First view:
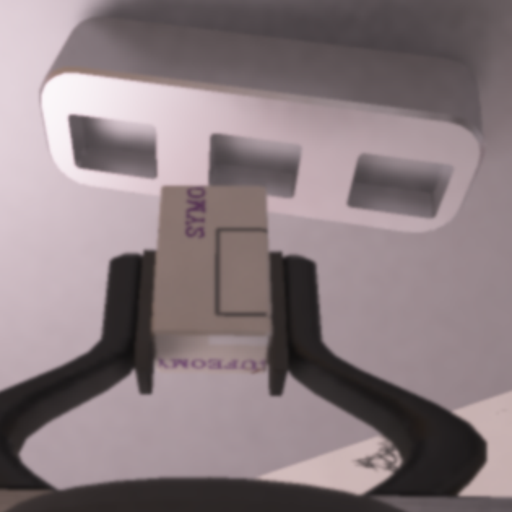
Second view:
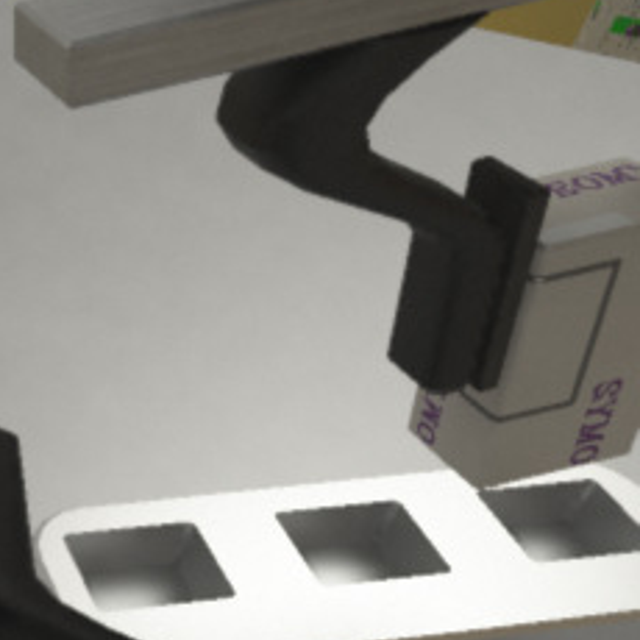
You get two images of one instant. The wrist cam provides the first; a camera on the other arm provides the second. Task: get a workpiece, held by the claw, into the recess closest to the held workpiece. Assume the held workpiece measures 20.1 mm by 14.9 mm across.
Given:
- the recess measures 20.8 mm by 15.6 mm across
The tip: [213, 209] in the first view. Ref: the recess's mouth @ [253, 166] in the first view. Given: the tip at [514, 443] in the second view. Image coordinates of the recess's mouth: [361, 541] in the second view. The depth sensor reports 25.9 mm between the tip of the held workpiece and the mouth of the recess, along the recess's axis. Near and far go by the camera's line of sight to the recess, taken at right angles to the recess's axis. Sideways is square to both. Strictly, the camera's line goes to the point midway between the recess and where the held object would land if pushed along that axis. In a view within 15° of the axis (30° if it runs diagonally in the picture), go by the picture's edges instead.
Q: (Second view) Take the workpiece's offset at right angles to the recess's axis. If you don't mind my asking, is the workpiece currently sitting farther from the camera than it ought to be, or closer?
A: closer
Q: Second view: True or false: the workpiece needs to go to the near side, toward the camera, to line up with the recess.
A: False
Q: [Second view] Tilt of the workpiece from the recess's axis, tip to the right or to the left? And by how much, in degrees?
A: 12.1° right
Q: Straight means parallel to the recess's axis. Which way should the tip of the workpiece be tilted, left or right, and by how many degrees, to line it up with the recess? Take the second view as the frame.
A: Left, 12.1 degrees
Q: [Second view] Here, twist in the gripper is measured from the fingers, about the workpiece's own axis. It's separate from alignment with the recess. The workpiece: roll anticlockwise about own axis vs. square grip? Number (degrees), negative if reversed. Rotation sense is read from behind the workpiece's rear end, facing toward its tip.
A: 0.0
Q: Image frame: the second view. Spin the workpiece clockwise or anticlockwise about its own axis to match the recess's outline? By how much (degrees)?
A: 1.0° clockwise
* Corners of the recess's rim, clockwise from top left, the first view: [210, 132], [303, 144], [293, 199], [207, 187]
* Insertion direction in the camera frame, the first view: [0.18, -0.78, 0.60]
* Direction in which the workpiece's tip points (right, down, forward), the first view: [0.02, -0.87, 0.50]
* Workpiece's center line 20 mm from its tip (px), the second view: [556, 303]
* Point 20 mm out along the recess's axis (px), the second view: [419, 437]
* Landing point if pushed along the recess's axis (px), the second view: [425, 581]
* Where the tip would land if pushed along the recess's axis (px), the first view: [233, 131]
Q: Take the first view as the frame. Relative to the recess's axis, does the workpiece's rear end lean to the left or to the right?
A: Right
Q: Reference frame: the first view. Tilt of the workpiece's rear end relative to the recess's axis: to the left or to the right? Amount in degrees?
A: 10.3° right
